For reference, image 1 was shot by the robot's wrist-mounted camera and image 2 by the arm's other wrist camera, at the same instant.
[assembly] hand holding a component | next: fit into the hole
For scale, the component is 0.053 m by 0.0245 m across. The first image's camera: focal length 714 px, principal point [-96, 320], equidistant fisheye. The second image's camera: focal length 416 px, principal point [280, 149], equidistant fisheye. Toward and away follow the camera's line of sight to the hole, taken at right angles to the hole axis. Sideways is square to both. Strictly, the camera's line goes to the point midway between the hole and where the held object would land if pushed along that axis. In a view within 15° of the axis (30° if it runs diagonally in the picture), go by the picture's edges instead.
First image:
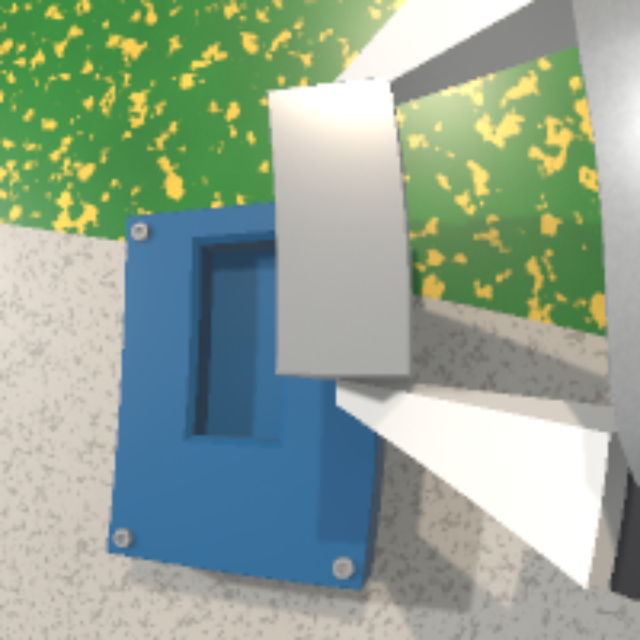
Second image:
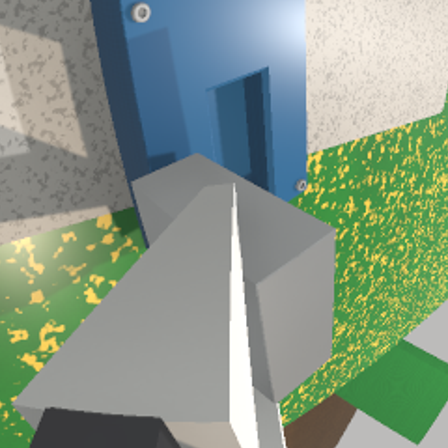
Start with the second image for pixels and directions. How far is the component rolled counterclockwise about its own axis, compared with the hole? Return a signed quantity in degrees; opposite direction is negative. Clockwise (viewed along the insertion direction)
0
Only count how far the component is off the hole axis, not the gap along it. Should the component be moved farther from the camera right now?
Yes
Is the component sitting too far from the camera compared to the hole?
No
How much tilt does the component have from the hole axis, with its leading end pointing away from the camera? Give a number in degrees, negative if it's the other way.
+4
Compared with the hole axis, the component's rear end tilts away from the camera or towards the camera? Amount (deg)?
Towards, 4 degrees
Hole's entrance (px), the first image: [238, 337]
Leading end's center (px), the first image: [365, 272]
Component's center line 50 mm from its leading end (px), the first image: [345, 232]
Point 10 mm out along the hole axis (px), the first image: [227, 334]
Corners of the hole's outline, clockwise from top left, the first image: [197, 243], [282, 237], [278, 440], [190, 435]
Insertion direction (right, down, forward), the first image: [0.70, 0.12, 0.70]
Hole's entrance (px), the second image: [245, 149]
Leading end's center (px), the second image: [180, 233]
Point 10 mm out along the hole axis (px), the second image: [263, 158]
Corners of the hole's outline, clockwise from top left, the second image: [210, 93], [265, 72], [271, 193], [227, 221]
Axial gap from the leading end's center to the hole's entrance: 4.2 mm
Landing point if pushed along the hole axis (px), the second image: [173, 227]
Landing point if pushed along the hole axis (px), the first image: [367, 275]
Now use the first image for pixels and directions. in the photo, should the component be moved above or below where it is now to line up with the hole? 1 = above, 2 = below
2
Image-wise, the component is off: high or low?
High
